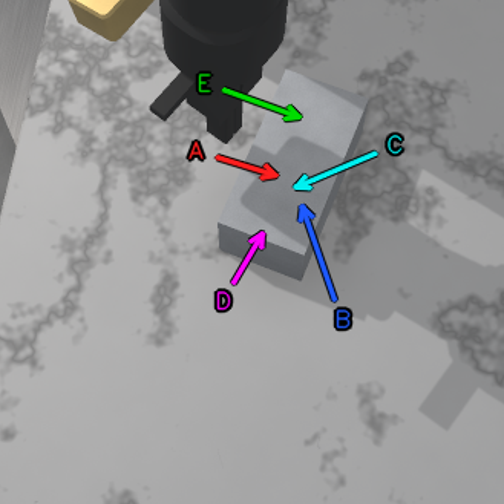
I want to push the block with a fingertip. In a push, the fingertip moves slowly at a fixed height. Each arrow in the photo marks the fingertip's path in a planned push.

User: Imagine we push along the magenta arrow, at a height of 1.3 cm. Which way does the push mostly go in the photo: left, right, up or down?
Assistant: up

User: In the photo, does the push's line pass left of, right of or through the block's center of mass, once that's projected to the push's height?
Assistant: Through it

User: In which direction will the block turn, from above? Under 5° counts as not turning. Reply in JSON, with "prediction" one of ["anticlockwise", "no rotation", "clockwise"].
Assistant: {"prediction": "no rotation"}
